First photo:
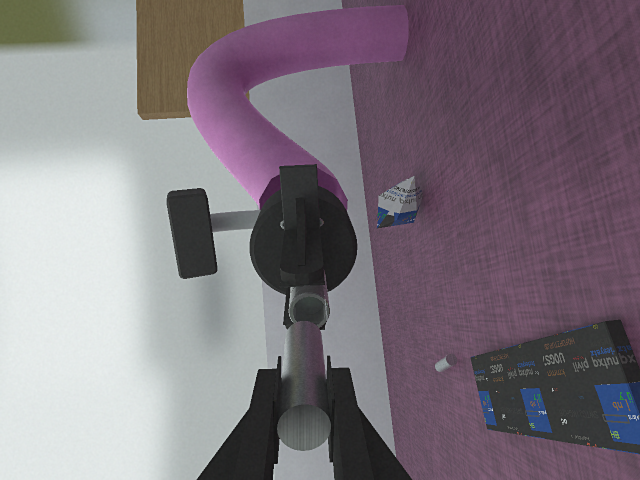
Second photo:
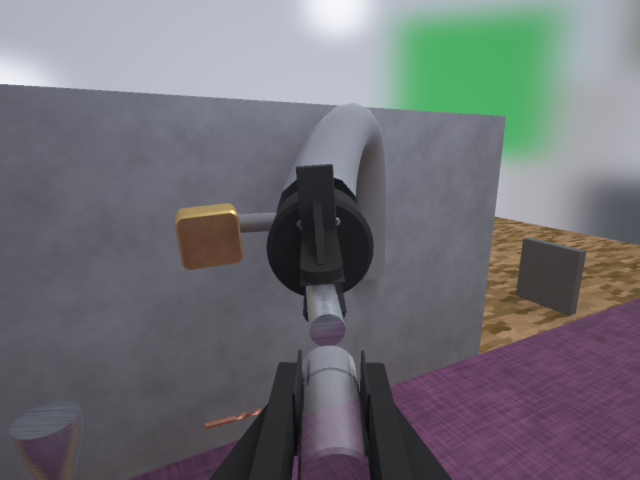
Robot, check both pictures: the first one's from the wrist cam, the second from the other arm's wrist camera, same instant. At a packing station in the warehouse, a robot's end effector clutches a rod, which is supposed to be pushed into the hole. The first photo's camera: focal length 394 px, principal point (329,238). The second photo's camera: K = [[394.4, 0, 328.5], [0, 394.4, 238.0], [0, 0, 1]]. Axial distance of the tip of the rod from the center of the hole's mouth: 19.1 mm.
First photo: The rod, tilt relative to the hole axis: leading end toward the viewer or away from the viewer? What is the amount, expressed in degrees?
Away, 3 deg
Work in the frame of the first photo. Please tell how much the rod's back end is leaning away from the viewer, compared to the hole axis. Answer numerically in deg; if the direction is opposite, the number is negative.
-3
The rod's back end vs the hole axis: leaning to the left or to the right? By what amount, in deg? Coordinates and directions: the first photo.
0 deg
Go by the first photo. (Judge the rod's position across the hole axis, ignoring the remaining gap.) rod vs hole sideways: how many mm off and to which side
2 mm, left
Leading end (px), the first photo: (303,337)
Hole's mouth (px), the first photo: (309,311)
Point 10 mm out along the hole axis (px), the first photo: (309,323)
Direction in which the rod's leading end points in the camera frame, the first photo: [-0.07, -0.23, 0.97]
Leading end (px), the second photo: (327,330)
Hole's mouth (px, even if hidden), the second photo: (328,368)
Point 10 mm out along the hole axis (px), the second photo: (327,350)
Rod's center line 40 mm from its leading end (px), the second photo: (320,287)
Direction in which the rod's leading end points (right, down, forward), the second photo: [0.09, 0.28, -0.96]
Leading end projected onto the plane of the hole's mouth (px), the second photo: (330,361)
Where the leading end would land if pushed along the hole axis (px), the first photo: (303,313)
